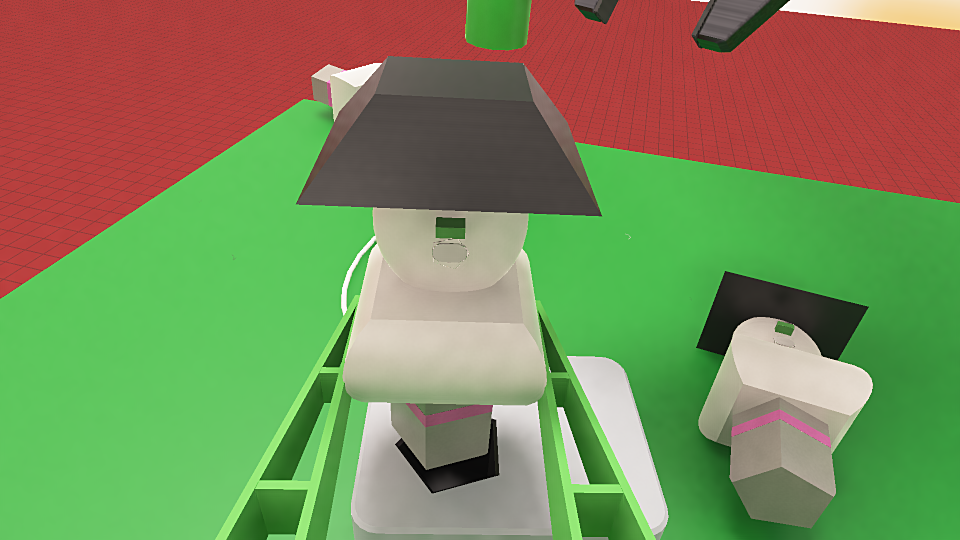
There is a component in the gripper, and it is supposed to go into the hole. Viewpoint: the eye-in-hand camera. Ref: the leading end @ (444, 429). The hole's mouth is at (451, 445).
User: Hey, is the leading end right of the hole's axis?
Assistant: No
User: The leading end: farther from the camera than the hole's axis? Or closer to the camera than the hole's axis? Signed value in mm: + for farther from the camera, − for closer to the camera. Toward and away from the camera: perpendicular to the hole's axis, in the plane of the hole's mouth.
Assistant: -0.5
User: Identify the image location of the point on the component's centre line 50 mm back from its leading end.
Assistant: (448, 289)
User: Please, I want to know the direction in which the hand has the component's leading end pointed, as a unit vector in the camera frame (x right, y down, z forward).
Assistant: [-0.06, 0.81, 0.59]
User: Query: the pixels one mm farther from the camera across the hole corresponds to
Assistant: 2.9
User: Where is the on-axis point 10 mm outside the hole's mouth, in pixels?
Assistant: (453, 423)
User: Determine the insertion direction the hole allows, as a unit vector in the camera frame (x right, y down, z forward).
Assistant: [-0.06, 0.81, 0.59]
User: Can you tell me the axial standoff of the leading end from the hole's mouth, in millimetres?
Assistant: 7.9 mm
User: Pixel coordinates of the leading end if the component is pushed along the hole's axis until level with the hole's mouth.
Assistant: (443, 446)
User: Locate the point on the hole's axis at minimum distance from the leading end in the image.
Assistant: (452, 427)
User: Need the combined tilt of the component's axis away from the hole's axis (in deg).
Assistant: 0°
